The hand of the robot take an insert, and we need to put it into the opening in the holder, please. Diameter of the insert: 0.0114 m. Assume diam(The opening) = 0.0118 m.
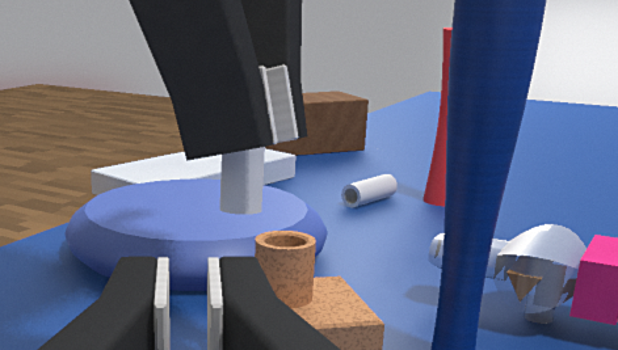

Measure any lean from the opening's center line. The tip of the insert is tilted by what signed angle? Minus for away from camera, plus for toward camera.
+5°
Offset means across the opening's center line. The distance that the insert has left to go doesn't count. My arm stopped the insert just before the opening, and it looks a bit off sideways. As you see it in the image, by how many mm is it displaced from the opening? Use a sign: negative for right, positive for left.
+13 mm
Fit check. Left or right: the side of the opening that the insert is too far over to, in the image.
Left
